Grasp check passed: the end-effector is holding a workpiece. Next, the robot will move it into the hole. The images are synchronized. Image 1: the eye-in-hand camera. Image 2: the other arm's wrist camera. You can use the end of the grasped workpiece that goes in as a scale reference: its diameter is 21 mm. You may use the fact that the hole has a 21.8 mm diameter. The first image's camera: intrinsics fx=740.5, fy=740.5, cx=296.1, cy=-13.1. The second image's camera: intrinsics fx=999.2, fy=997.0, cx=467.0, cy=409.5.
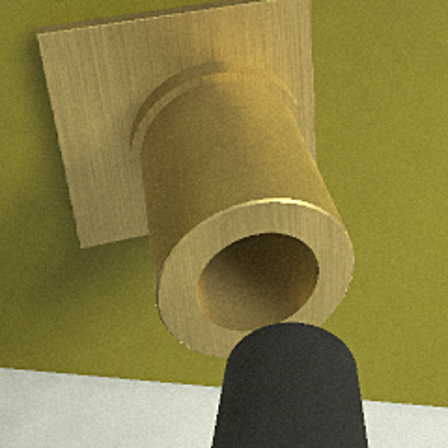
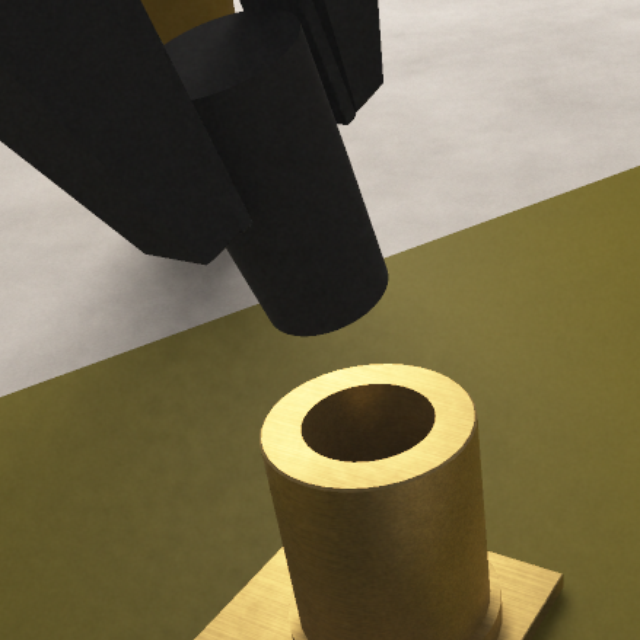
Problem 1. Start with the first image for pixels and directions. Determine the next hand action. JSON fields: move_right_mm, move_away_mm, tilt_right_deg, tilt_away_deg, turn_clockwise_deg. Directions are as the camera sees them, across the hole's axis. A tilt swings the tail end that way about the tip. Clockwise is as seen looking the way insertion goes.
{"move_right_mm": -0.9, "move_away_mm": 4.1, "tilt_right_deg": 14, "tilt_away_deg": 7, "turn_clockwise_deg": 0}
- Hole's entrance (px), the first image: (258, 283)
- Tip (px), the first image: (291, 375)
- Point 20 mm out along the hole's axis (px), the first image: (286, 381)
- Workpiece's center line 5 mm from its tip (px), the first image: (290, 404)
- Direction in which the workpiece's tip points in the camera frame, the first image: [0.01, -0.32, 0.95]
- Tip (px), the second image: (327, 292)
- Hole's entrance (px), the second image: (368, 420)
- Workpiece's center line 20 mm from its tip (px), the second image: (276, 182)
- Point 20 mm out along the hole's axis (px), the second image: (352, 312)
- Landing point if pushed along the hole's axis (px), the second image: (347, 414)
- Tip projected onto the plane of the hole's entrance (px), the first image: (259, 264)
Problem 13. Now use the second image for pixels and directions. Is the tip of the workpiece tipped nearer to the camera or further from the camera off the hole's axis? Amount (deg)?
9° further
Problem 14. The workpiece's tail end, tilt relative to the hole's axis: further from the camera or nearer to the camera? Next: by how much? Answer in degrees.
9° nearer
